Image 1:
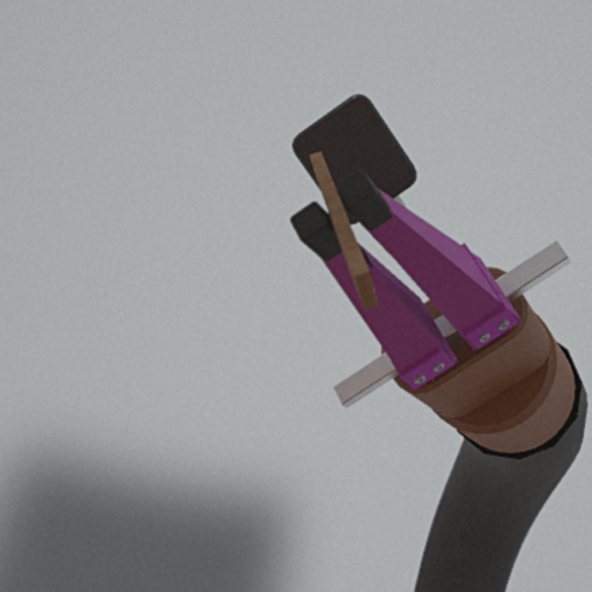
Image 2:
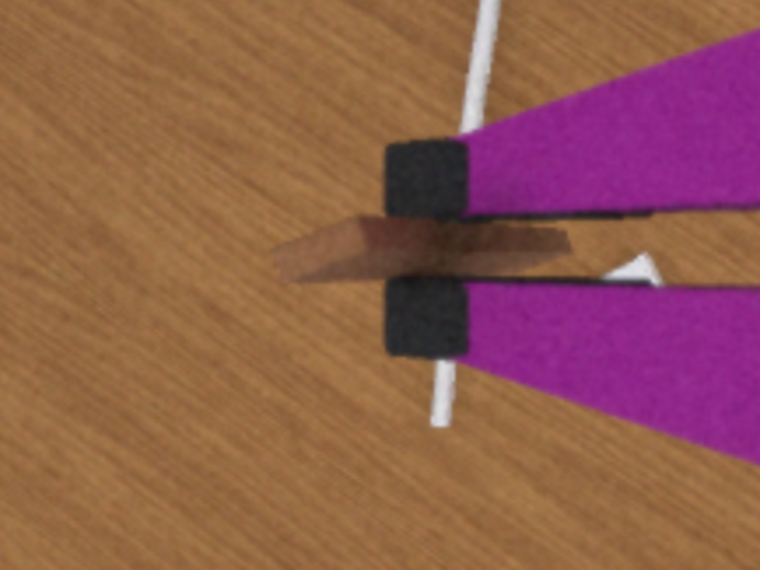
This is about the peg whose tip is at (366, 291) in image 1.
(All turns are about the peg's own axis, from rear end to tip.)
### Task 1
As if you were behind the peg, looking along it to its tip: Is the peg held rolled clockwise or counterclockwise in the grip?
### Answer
Counterclockwise
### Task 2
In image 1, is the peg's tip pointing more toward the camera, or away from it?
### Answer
Toward
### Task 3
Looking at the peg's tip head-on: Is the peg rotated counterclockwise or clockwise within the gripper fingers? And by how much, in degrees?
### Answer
Clockwise, 19°
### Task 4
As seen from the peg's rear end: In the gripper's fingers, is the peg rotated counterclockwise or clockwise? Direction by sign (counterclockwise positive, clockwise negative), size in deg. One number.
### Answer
+19
